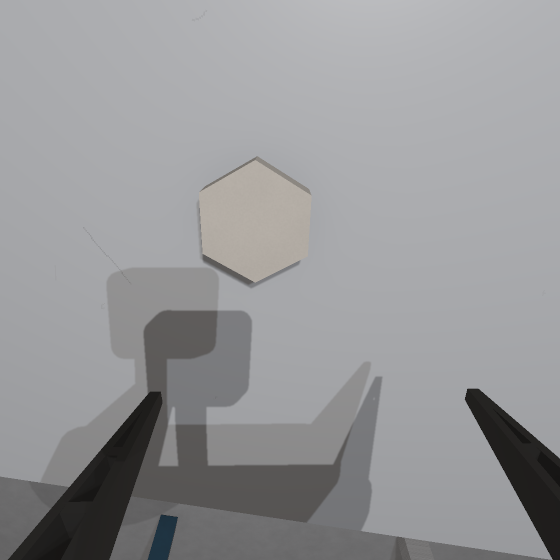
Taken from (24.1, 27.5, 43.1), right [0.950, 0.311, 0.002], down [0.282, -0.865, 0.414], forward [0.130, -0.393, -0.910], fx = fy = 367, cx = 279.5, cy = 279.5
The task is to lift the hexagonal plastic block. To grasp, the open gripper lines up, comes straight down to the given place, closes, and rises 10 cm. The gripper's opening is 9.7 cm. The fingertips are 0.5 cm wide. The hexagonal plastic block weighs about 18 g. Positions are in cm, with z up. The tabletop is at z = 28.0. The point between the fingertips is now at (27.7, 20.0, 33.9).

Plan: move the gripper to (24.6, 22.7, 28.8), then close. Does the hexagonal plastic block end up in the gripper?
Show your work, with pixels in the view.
Open fingertips: (135, 241) and (373, 239)
Their height above the table: 0.8 cm
Way in: clear.
The fingers overlap it by 0.5 cm from their tips.
Width at the pads: 4.1 cm
Once gripped, the pads press on it head-on.
Weight: about 18 g
Center of mass: (256, 221), 0.8 cm horizontally from the middle of where it's gripped
The pads can hold that.
Answer: Yes

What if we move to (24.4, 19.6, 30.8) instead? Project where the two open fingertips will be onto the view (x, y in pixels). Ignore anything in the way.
(98, 327) and (348, 324)

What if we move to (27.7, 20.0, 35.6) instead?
(144, 439) and (494, 436)

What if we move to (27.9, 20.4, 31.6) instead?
(187, 346) and (446, 344)

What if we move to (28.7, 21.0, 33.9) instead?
(200, 381) and (511, 378)

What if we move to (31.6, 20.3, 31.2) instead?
(281, 367) and (525, 365)

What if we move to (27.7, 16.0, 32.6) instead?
(153, 447) and (398, 445)
